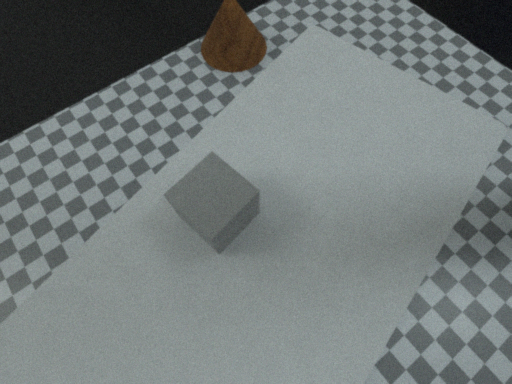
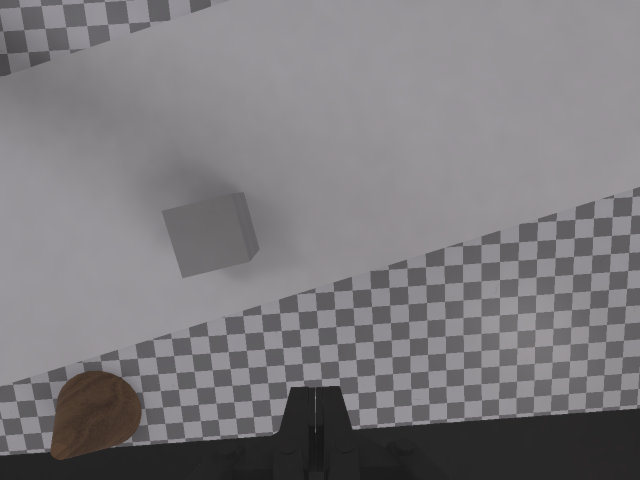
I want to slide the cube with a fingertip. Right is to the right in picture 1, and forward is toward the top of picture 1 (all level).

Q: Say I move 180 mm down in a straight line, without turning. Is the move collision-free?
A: Yes.
